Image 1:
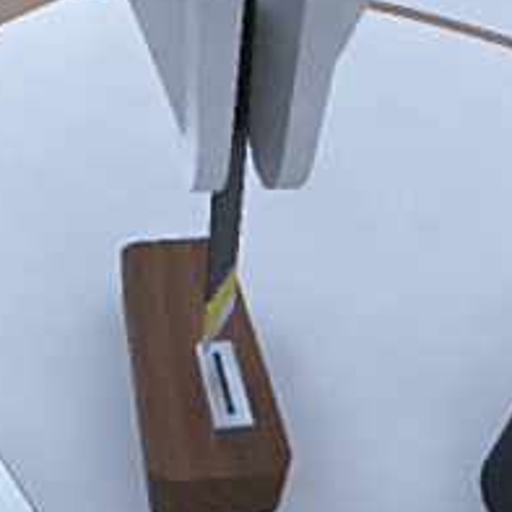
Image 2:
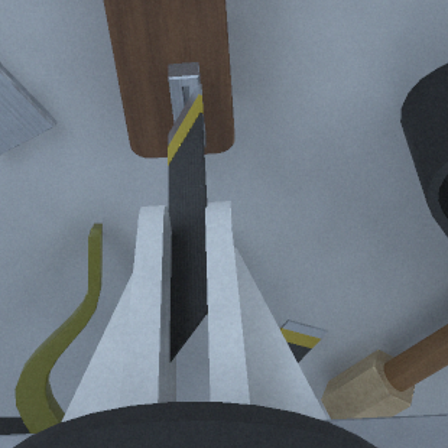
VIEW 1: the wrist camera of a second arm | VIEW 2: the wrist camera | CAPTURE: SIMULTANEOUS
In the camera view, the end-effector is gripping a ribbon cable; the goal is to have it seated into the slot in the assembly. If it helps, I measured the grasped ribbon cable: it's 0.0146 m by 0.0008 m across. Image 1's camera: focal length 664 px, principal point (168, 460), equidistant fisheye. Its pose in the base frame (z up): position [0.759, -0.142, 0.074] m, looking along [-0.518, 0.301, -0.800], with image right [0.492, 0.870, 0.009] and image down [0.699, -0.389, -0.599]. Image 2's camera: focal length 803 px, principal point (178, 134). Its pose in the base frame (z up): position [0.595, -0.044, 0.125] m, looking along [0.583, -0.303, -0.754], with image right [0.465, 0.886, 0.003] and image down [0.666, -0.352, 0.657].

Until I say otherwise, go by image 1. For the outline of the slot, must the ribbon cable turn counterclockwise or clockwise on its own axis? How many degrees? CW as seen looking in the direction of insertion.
counterclockwise, 31°
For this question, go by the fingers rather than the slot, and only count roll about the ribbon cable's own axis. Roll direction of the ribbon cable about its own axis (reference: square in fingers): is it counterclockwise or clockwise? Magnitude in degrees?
clockwise, 31°
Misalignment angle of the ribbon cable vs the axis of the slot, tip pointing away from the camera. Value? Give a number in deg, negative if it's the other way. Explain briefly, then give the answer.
Tip at (218, 328)
30 mm back along its center line: (230, 171)
If it were straight, that would be at (230, 176)
The difference has a component of 5.2 px farther from the camera
At about 3.17 px/mm, that's 5.2 / 3.17 = 1.6 mm
Its back end leans asin(1.6 / 30) = 3° that way, so its tip points closer to the camera
So: -3
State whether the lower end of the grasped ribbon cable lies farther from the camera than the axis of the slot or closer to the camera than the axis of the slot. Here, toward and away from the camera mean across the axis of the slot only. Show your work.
Image 1: tip at (218, 328), slot at (224, 380)
Image 2: tip at (184, 109), slot at (187, 114)
Let g be the gap along the axis, d the offset away from image 1's camera, and s the offset to the right in image 1
s ≈ -1.8 mm
In image 1 it looks 8.9 mm out along the axis: 0.69 g + 0.72 d + 0.01 s = 8.9
In image 2 it looks -1.0 mm out along the axis: 0.64 g - 0.76 d + 0.13 s = -1.0
Solving: g = 6.3 mm, d = 6.3 mm
So: farther
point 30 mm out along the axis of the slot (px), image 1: (238, 236)
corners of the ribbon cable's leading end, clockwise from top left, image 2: (198, 82), (201, 83), (171, 135), (168, 134)
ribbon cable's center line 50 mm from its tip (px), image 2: (188, 298)
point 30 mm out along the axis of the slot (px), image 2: (189, 215)
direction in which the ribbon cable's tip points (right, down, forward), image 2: [-0.01, -0.61, 0.79]
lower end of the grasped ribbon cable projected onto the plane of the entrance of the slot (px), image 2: (184, 90)
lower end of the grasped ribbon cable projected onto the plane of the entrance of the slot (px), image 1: (216, 354)
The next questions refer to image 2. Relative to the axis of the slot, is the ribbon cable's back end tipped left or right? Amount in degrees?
0°
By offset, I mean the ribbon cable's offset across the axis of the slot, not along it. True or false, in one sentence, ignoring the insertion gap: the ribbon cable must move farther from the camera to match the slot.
True, it must move farther from the camera.
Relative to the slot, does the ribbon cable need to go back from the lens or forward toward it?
Back from the lens, 6.5 mm.
